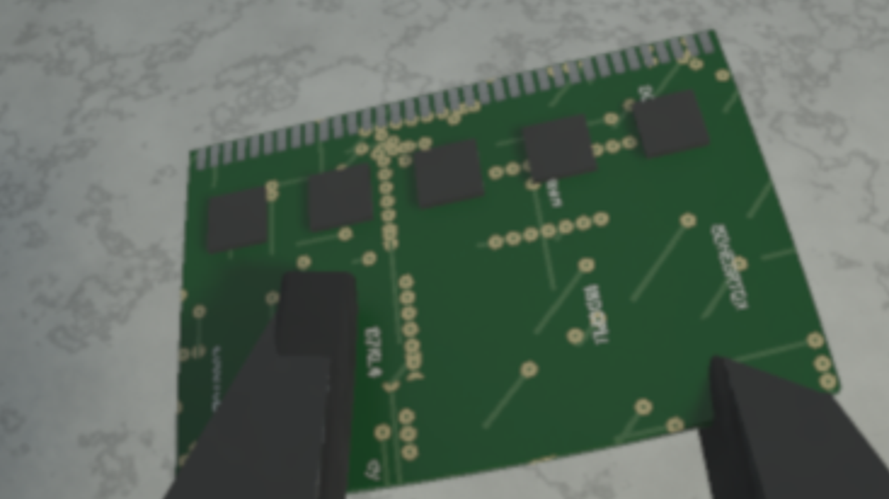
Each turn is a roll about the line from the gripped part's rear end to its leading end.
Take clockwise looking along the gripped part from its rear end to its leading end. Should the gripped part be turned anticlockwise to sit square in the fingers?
no
